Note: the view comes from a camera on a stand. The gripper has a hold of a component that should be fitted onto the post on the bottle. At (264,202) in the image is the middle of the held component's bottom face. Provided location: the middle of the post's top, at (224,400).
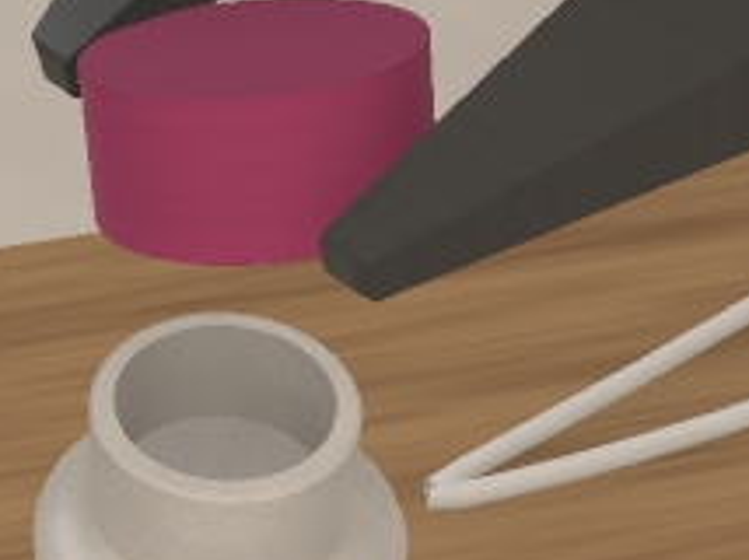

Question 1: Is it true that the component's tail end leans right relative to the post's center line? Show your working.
Leading end at (264,202)
20 mm back along its center line: (251,53)
If it were straight, that would be at (271,75)
The difference has a component of 20.9 px left
At about 8.15 px/mm, that's 20.9 / 8.15 = 2.6 mm
Its tail end leans asin(2.6 / 20) = 7° that way, so its leading end points right
Answer: No
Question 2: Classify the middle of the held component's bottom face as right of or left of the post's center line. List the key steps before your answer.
Leading end at (264,202), post at (224,400)
Gap along the axis ≈ 35.8 mm
Pushed straight on, it lands at (252,401)
Its miss has a component of 27.9 px right
Scale that way ≈ 7.26 px/mm
Offset = 27.9 / 7.26 = 3.8 mm
Answer: Right
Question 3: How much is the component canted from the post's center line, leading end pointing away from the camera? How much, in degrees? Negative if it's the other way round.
-19
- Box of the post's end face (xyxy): [95, 313, 356, 494]
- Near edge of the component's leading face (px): (254,266)
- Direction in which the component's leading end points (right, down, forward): [0.13, 0.93, 0.35]
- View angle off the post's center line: 46°
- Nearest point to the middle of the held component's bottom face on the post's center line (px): (234,201)
